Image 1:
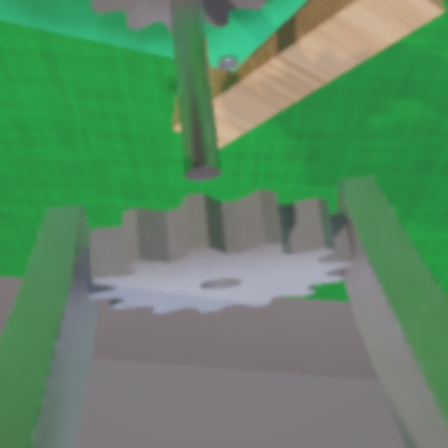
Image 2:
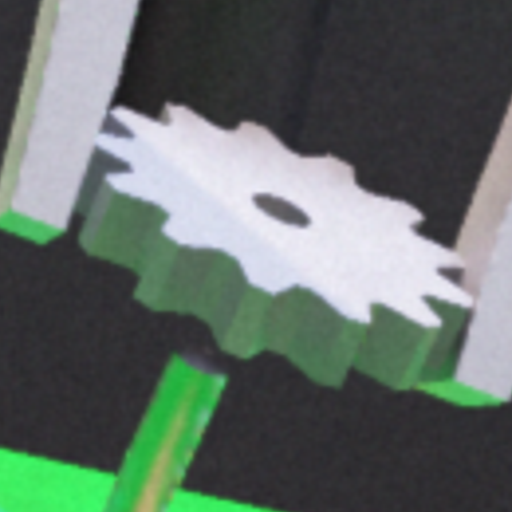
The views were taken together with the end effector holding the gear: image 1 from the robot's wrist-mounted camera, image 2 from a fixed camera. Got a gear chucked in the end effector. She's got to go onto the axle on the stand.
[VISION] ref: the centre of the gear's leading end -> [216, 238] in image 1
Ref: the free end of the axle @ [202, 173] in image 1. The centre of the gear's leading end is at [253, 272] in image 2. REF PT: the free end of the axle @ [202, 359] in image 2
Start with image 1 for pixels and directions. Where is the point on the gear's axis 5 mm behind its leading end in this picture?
[218, 263]

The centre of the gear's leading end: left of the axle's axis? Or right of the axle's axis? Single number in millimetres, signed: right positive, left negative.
+1.4

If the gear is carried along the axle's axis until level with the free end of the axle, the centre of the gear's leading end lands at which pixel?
[209, 173]

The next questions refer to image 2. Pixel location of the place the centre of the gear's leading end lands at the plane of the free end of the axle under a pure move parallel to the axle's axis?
[212, 364]

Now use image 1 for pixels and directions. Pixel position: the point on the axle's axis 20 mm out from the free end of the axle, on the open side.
[212, 271]

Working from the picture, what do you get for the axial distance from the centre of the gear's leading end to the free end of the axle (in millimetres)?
13.5 mm

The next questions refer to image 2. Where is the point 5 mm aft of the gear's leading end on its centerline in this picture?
[268, 238]
